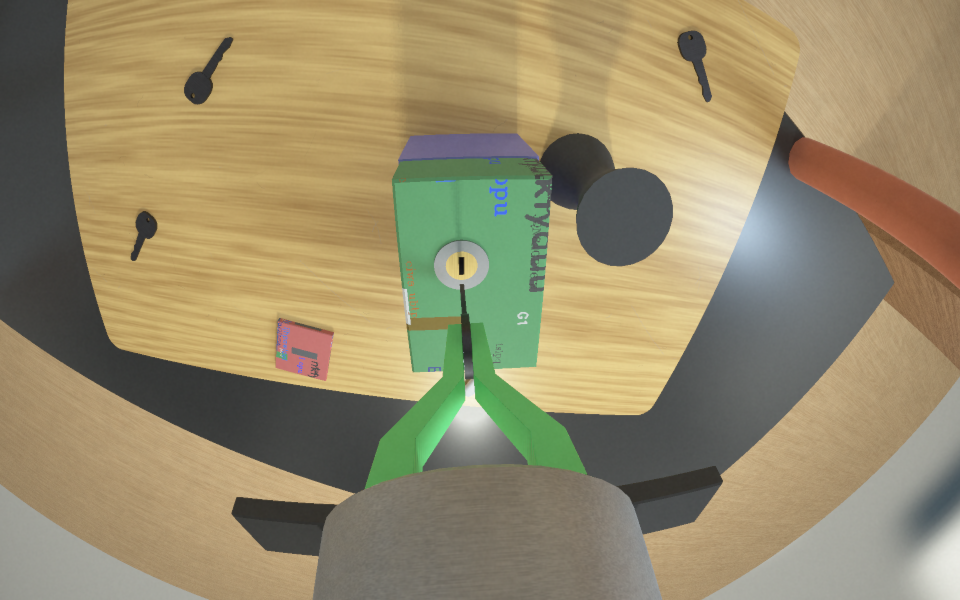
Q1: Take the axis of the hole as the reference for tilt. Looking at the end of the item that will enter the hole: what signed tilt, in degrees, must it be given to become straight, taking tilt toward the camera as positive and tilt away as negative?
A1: 2°
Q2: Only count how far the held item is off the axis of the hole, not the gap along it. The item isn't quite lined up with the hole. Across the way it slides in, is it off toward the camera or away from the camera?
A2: away
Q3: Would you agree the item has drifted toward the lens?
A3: No
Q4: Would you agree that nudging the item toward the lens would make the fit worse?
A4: No
